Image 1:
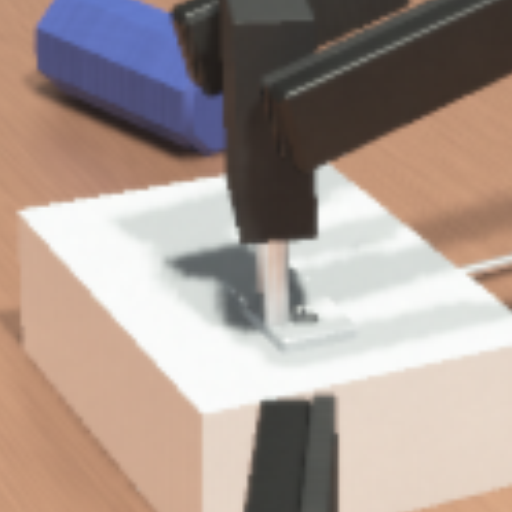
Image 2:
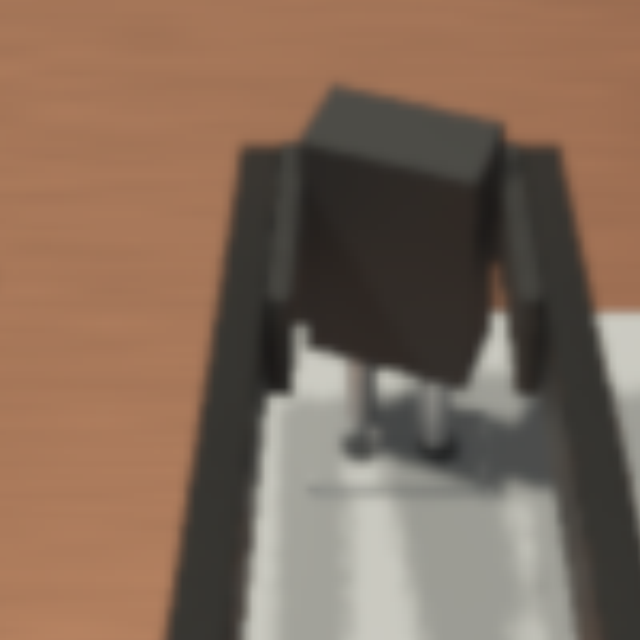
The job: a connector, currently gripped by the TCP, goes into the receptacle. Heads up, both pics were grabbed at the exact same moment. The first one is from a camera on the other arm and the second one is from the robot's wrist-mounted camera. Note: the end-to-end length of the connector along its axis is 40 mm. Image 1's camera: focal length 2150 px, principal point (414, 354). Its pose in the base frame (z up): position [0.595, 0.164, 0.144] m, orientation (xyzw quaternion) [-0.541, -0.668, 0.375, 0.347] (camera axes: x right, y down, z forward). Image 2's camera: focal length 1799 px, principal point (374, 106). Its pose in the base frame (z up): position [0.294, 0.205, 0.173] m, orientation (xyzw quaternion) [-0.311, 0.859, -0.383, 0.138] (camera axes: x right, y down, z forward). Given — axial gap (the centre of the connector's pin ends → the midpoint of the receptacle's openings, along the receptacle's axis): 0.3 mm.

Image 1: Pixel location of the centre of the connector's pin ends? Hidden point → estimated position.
(272, 303)

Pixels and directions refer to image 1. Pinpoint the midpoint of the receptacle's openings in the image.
(288, 300)

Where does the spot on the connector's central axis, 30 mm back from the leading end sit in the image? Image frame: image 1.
(267, 75)

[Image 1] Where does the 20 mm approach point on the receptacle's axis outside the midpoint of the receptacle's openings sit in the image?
(293, 151)

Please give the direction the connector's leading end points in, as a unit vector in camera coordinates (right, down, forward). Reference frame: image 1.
[-0.01, 0.87, 0.50]

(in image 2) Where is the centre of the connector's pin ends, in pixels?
(397, 425)

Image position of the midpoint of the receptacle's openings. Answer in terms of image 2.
(401, 445)

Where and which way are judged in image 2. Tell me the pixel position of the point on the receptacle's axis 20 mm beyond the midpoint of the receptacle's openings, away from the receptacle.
(403, 316)

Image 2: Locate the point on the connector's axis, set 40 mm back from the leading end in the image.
(402, 130)

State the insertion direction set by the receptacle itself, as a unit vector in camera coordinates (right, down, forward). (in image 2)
[0.00, 0.74, 0.67]

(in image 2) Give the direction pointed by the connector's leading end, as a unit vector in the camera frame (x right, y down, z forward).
[0.00, 0.78, 0.63]

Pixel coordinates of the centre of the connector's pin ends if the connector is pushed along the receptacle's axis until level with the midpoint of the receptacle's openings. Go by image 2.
(397, 427)

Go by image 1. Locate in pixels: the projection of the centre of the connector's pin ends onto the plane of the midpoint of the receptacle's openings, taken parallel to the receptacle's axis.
(272, 305)

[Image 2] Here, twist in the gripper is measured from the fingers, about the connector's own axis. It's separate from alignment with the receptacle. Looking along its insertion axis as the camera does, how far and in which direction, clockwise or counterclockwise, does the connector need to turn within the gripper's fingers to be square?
It needs to turn 20° counterclockwise in the fingers.

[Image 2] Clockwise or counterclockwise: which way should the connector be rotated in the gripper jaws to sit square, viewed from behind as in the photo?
Counterclockwise

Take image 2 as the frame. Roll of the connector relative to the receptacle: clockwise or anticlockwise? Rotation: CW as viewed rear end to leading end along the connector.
Clockwise

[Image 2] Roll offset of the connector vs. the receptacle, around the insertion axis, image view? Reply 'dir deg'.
cw 20

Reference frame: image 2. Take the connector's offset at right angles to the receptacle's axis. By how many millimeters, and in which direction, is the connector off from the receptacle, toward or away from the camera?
2 mm away from the camera

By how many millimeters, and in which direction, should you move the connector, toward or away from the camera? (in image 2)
2 mm toward the camera

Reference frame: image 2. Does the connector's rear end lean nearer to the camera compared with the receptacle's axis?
No

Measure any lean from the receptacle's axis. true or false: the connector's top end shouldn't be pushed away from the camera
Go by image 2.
true
